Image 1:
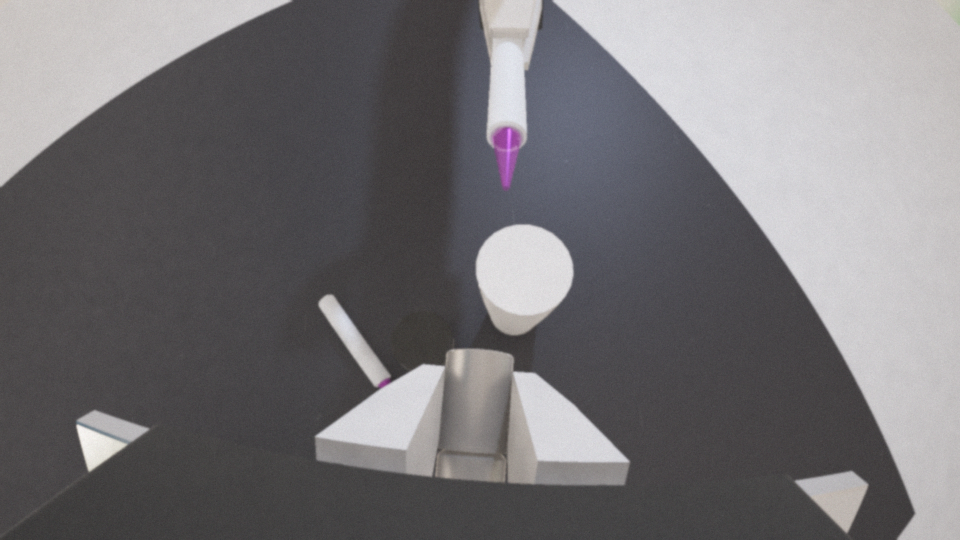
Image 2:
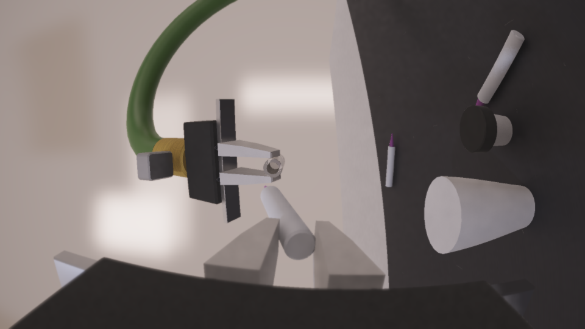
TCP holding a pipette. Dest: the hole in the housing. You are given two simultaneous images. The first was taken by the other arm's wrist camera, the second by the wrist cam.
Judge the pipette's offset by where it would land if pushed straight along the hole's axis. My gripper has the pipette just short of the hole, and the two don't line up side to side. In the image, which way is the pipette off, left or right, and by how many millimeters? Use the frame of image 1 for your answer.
Right, 3.9 mm

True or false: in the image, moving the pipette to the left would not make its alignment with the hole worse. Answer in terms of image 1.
True

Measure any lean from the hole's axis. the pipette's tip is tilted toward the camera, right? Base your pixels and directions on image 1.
yes

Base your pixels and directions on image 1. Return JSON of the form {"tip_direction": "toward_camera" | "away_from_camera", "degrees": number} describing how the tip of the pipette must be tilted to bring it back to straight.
{"tip_direction": "away_from_camera", "degrees": 15}
